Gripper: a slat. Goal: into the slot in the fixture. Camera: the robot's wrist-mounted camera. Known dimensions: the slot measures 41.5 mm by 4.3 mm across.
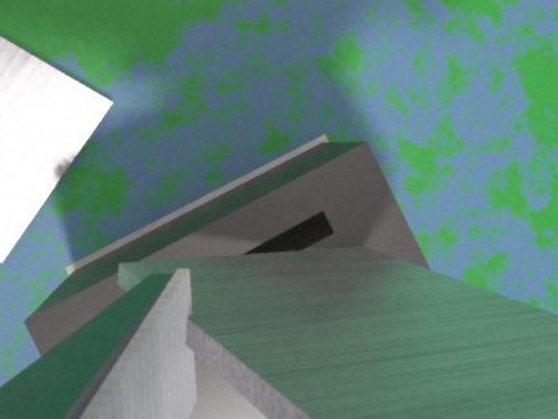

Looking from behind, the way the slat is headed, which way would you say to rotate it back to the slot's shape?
Counterclockwise.
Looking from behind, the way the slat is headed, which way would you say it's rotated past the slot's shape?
Clockwise.
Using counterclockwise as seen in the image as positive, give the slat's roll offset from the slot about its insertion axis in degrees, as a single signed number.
-28
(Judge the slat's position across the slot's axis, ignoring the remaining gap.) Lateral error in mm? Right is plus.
4.7 mm
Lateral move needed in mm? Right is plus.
-4.7 mm
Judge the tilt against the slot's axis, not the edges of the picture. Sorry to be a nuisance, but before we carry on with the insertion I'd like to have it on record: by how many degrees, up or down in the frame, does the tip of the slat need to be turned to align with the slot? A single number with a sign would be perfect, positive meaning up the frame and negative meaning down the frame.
-4°
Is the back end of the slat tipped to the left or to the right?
right
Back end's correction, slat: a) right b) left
b
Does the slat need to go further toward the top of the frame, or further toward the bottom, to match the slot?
Further toward the bottom
